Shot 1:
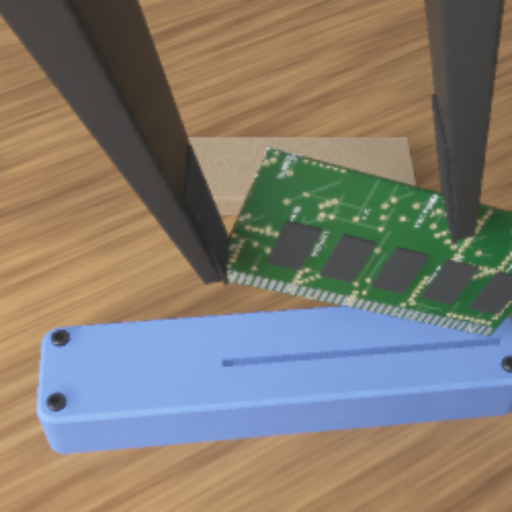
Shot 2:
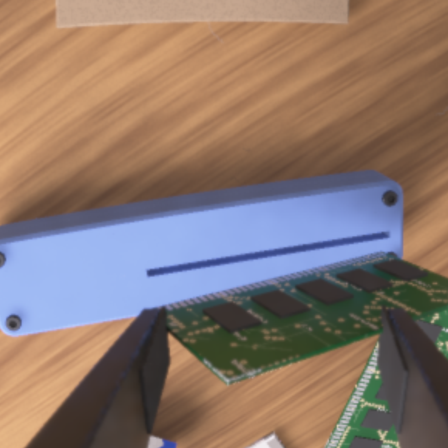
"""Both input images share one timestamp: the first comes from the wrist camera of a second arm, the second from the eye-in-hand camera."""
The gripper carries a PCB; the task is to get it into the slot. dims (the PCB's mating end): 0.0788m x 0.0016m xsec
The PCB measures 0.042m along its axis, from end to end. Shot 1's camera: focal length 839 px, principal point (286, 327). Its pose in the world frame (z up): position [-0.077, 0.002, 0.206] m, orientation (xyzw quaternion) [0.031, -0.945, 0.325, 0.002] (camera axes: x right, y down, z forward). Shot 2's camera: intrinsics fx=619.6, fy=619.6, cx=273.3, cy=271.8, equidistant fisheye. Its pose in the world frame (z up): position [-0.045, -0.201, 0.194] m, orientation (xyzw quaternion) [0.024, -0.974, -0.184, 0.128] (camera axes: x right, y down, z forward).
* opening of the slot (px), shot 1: (364, 351)
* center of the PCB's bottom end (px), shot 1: (358, 307)
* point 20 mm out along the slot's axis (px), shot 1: (372, 306)
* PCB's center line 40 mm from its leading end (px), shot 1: (430, 197)
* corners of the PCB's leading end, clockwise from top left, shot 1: (219, 275), (482, 331), (484, 336), (219, 279)
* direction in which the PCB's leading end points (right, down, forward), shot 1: [-0.35, 0.60, 0.72]
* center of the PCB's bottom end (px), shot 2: (277, 279)
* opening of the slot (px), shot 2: (273, 252)
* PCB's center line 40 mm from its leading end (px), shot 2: (371, 330)
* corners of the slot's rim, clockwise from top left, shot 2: (149, 269), (387, 231), (387, 238), (150, 276)
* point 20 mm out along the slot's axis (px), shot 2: (290, 276)
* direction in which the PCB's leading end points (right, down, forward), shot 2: [-0.55, -0.29, 0.79]
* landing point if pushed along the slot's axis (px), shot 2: (261, 254)
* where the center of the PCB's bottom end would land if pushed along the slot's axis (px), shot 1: (351, 353)

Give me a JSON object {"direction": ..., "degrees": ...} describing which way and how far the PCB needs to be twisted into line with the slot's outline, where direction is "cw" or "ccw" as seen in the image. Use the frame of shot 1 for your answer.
{"direction": "ccw", "degrees": 4}

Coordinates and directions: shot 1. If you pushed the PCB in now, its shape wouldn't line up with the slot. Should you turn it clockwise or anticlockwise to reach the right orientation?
Turn it anticlockwise.

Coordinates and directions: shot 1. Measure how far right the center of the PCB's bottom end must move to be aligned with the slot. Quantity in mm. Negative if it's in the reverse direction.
4

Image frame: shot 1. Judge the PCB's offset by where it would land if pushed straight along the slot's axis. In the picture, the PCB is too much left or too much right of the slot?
Too much left

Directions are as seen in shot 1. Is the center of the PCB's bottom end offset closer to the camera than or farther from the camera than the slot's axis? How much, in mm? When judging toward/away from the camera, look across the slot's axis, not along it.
closer, 1 mm

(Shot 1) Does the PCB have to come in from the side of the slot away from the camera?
No

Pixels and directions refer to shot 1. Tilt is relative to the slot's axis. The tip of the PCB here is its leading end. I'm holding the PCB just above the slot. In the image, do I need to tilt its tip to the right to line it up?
Yes

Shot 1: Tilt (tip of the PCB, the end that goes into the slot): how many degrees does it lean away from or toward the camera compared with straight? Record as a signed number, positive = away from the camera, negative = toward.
-6°

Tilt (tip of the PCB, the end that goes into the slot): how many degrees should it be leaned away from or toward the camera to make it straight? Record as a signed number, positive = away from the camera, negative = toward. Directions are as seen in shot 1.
6°
